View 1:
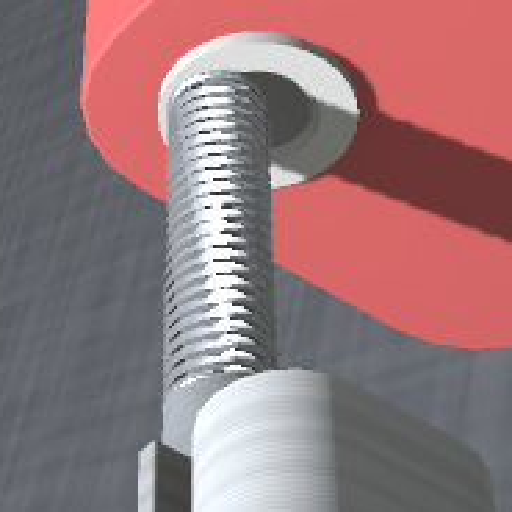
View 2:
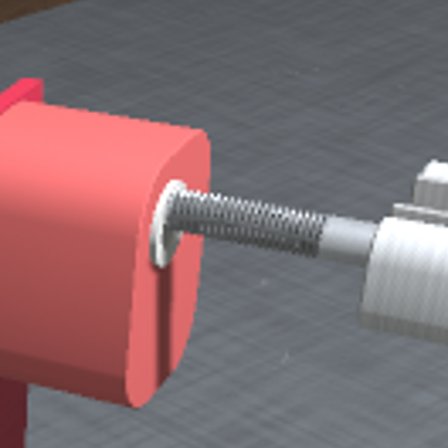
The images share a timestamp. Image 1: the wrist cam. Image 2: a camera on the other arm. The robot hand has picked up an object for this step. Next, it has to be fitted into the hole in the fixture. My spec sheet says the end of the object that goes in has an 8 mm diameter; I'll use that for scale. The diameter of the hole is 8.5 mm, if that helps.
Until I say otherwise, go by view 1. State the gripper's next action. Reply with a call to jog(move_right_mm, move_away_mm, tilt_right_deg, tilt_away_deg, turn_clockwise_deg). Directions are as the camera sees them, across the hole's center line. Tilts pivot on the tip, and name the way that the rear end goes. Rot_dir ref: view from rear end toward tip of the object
jog(3.1, 1.5, 0, 0, 0)
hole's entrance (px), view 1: (257, 117)
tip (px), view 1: (218, 105)
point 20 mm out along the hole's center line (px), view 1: (263, 317)
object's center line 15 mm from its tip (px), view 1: (219, 251)
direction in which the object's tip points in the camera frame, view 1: [0.02, -0.57, 0.82]
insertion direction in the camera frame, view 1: [0.02, -0.57, 0.82]
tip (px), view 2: (172, 208)
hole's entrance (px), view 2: (172, 224)
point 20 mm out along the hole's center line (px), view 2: (275, 244)
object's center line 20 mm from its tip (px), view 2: (277, 228)
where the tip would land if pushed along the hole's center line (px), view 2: (172, 208)
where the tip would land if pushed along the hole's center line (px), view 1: (218, 104)
